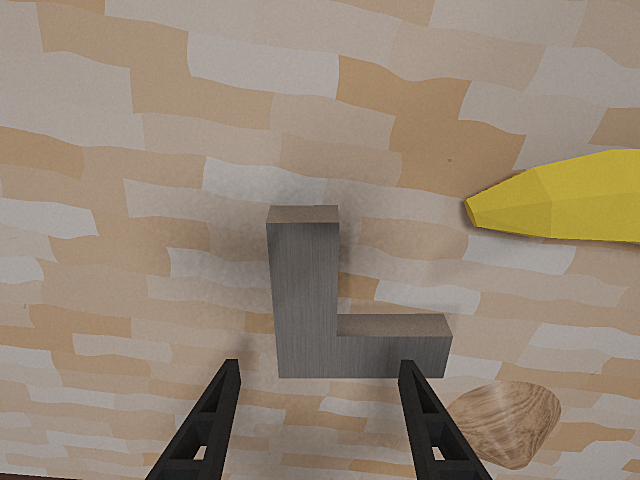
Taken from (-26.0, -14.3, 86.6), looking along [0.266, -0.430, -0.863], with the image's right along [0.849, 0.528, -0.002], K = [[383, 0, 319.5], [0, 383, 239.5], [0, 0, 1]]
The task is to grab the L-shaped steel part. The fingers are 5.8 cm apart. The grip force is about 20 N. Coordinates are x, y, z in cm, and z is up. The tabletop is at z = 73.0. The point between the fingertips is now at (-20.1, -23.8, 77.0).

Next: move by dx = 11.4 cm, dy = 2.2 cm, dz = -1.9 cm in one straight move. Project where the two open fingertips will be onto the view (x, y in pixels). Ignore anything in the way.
(491, 400) and (617, 400)

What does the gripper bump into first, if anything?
Nothing

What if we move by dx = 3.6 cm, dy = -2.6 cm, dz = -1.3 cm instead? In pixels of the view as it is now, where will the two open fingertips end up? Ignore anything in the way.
(291, 412) and (421, 412)

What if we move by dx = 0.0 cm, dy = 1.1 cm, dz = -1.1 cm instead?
(257, 329) and (411, 329)

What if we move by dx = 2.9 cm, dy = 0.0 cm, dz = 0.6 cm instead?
(306, 413) and (463, 413)

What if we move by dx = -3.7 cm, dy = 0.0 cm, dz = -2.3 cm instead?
(164, 289) and (313, 289)

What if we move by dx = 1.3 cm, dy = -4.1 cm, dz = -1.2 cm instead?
(230, 414) and (361, 415)

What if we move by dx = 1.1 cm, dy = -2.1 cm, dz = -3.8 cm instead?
(255, 340) and (376, 341)
